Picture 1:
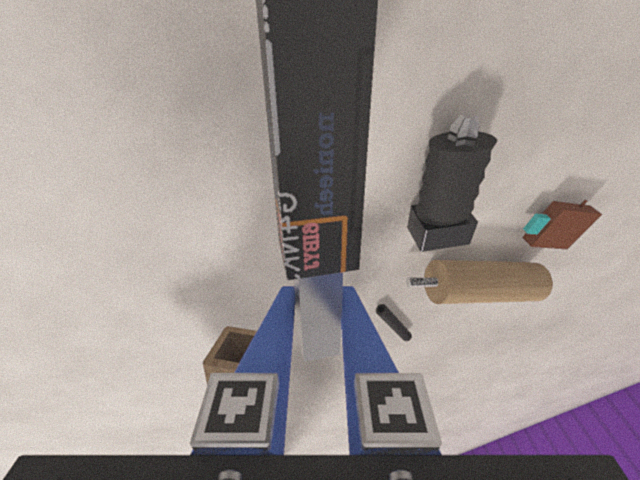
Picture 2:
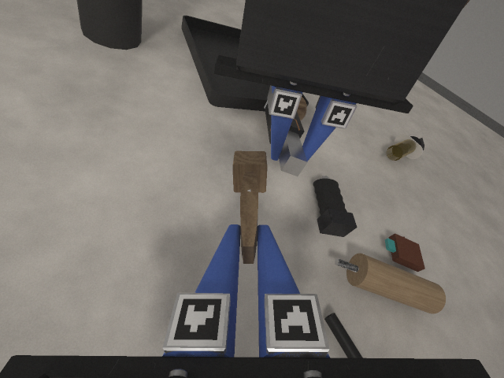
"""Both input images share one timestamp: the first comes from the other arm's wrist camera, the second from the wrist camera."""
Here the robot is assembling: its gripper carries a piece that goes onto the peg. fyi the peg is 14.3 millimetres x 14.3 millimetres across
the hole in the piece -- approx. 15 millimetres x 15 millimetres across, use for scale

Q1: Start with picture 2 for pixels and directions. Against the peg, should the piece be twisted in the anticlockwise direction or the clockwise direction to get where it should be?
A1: clockwise
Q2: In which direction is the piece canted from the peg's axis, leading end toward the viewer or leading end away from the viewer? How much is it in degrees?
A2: Away, 5°
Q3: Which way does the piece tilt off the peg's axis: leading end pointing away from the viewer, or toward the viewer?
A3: Away
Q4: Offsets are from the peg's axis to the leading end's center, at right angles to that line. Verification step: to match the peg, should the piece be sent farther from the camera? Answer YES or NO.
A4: YES
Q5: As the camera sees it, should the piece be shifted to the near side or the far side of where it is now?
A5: the far side
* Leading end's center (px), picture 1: [238, 347]
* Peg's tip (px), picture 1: [318, 343]
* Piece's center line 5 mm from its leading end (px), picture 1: [239, 355]
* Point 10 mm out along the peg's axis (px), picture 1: [318, 359]
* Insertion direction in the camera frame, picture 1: [-0.01, -0.85, -0.53]
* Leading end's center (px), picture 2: [250, 164]
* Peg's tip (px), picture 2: [294, 166]
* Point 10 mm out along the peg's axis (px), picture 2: [296, 174]
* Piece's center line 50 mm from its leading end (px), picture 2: [249, 210]
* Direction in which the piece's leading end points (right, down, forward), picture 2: [0.00, -0.58, 0.82]
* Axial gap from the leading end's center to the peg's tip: 4 mm
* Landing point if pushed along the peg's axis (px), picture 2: [250, 161]
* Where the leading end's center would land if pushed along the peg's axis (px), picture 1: [237, 340]
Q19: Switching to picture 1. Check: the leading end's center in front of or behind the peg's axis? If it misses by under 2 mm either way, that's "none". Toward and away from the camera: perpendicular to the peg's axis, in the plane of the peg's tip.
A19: Behind
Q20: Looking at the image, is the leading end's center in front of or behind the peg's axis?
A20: Behind
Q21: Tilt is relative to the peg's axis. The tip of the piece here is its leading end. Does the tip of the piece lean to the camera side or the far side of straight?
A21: It leans to the far side, by 4°.
